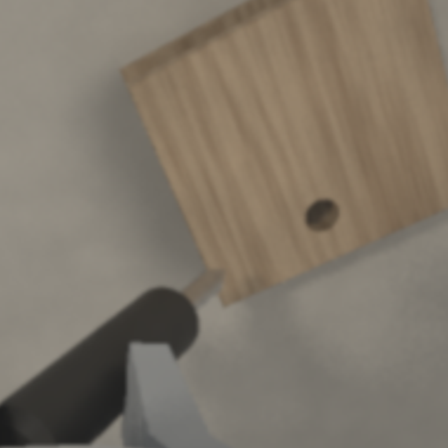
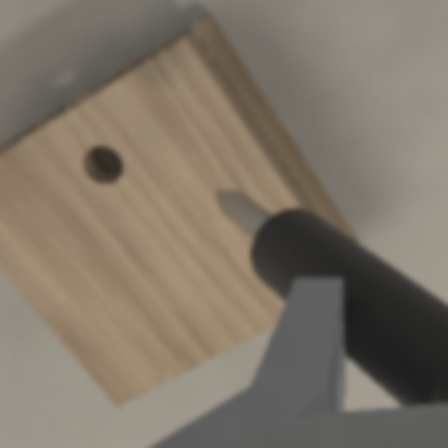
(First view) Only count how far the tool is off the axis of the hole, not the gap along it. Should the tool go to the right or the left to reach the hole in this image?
The right

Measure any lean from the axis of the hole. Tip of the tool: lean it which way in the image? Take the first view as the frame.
Left

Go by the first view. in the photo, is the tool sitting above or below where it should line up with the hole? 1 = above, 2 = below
2

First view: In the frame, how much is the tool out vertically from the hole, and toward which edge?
2.9 mm, toward the bottom edge

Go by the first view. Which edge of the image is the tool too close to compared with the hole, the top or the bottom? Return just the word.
bottom
